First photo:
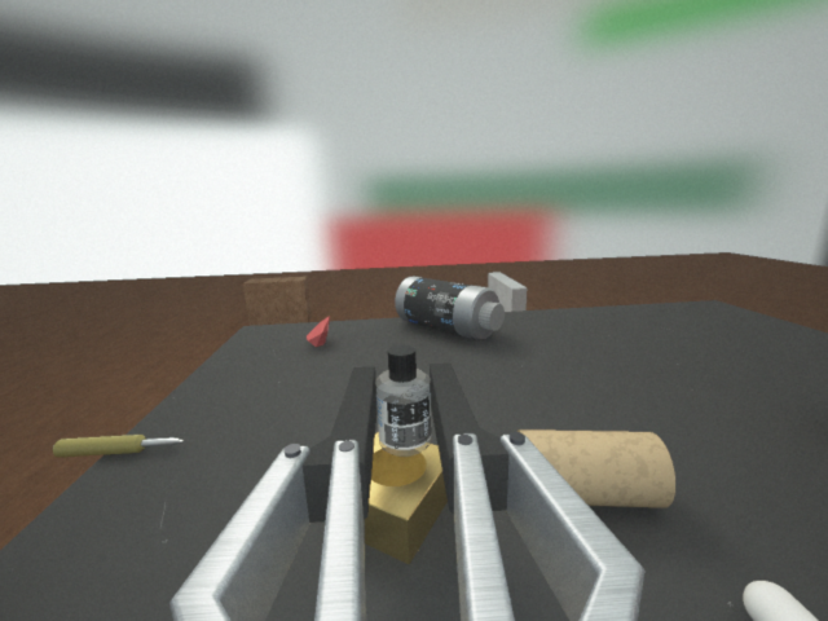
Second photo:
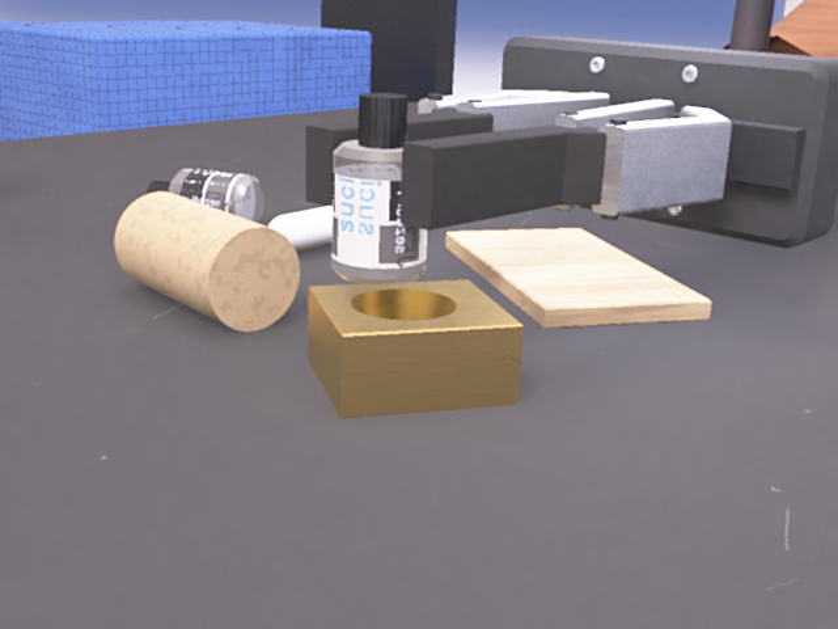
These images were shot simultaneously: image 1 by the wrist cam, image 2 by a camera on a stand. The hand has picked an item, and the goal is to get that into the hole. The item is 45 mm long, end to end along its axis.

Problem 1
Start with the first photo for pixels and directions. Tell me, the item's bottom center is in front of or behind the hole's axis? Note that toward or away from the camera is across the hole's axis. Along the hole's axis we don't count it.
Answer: behind
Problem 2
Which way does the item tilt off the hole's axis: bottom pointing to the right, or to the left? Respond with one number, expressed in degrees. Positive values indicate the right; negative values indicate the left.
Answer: 0
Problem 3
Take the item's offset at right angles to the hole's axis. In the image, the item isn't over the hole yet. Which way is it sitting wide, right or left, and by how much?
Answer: Right, 4.8 mm
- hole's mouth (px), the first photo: (395, 464)
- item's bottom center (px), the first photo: (405, 442)
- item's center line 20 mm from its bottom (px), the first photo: (403, 402)
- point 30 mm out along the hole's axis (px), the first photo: (392, 403)
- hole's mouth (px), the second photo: (403, 303)
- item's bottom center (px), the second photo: (378, 274)
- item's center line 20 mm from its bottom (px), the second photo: (380, 196)
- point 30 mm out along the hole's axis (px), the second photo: (408, 187)
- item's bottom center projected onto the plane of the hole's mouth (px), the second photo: (377, 303)
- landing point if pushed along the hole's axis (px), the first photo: (406, 457)
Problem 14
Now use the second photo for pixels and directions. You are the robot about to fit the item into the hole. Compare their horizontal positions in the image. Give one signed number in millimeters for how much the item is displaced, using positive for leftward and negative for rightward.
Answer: +6.7 mm
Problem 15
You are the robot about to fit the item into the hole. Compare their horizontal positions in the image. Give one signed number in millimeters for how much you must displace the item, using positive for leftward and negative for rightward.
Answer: -6.7 mm
